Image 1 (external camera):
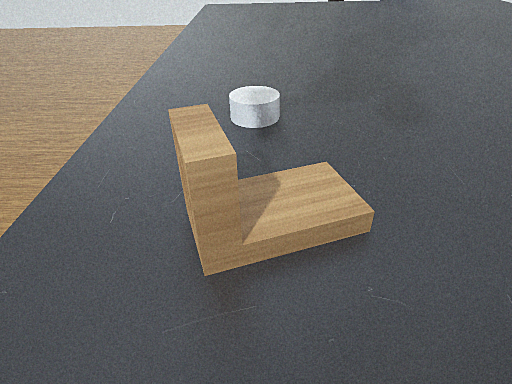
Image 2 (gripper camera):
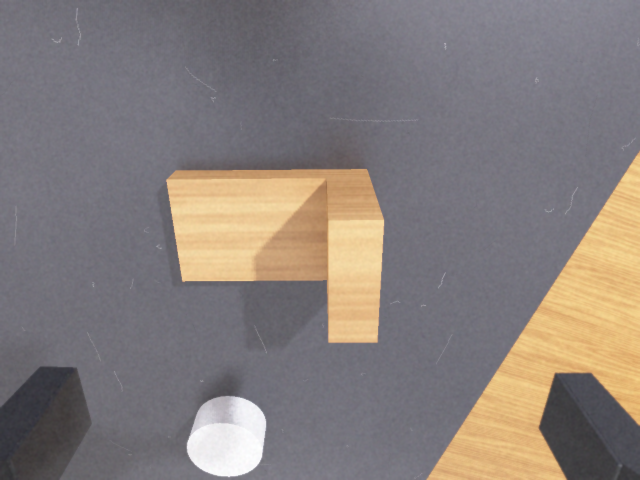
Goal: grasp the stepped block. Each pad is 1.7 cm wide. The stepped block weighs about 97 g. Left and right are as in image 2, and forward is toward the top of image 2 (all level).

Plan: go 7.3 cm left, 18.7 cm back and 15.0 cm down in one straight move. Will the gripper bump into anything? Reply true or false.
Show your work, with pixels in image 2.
Path of the gripper's tip: (316, 398) to (215, 442)
Height above the table: 15.5 cm to 0.5 cm
Nothing is in the way.
Answer: false
